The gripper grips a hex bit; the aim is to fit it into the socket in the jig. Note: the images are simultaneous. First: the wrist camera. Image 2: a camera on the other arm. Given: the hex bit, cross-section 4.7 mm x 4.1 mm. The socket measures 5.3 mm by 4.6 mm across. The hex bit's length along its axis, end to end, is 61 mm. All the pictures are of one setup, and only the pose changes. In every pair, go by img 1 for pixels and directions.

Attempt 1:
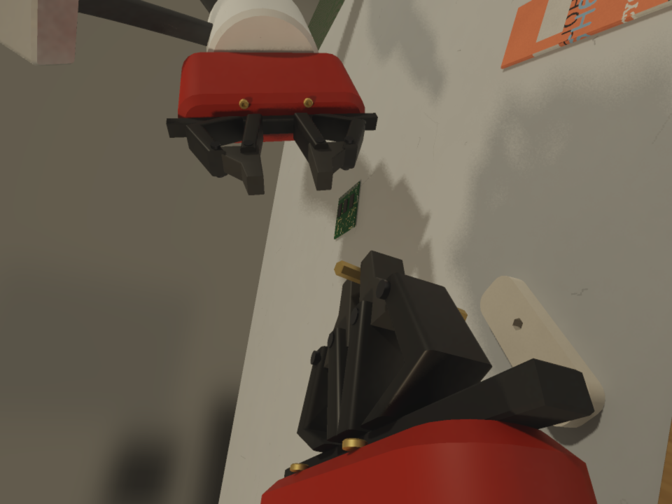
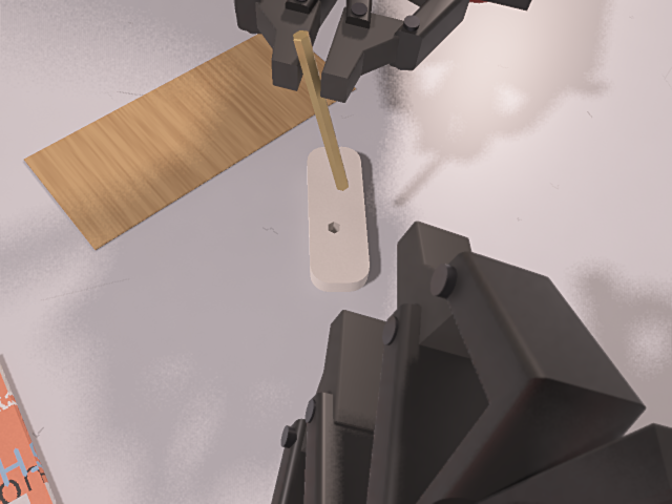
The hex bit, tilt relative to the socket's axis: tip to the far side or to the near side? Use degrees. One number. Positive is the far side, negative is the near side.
+13
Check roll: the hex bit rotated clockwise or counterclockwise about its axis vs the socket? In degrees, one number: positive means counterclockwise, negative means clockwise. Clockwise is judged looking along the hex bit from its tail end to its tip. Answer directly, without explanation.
+2
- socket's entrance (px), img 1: (517, 324)

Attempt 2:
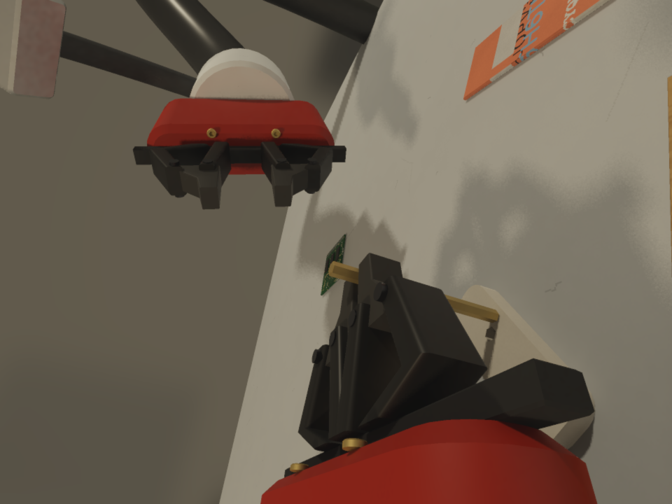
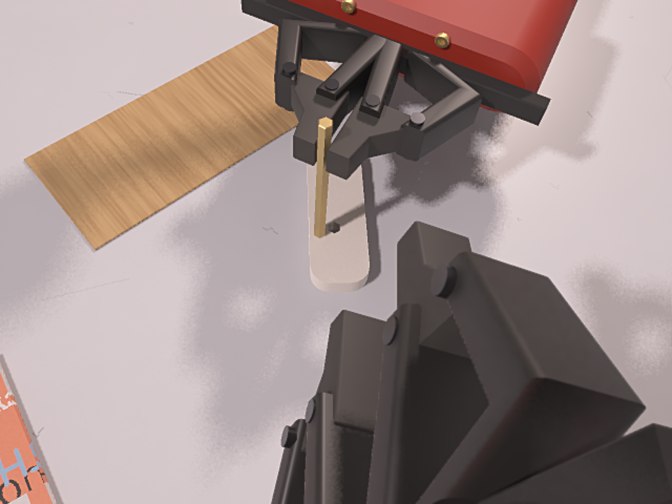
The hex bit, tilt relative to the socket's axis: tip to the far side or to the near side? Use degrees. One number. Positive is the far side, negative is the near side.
0
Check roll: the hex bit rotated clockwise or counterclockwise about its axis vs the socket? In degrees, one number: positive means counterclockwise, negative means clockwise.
-5
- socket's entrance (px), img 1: (490, 334)

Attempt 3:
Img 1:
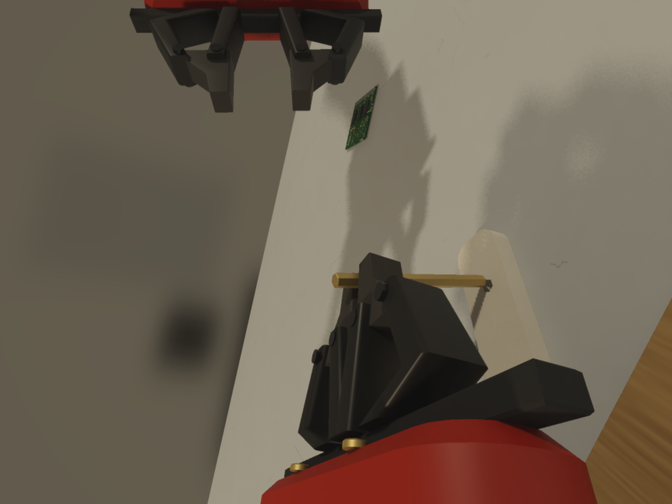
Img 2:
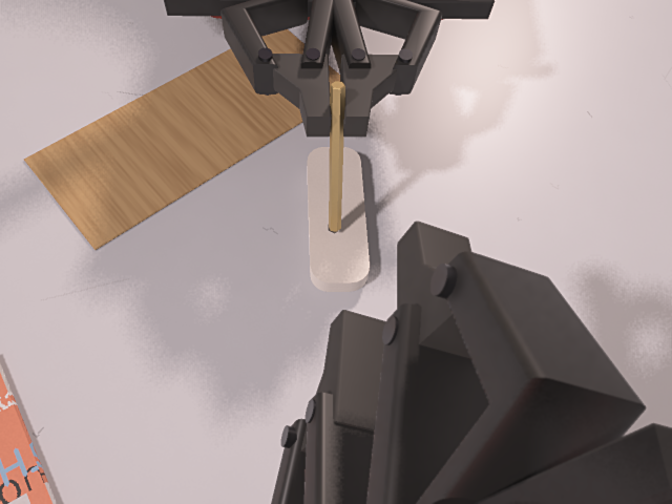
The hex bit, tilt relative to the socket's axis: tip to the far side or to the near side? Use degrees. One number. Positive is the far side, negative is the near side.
+9
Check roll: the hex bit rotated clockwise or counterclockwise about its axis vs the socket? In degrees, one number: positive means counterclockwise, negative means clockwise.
+17
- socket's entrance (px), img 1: (487, 285)

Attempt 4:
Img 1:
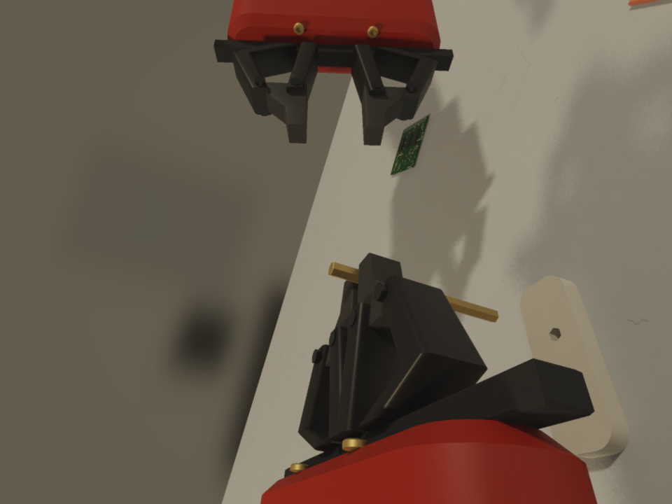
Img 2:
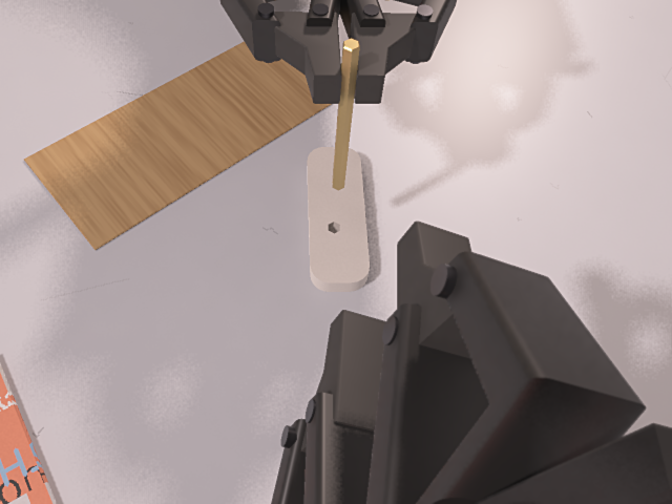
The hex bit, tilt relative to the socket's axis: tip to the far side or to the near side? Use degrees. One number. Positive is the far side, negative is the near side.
0
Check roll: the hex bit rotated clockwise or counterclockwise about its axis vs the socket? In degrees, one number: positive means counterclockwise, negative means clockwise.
0
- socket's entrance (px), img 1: (555, 334)
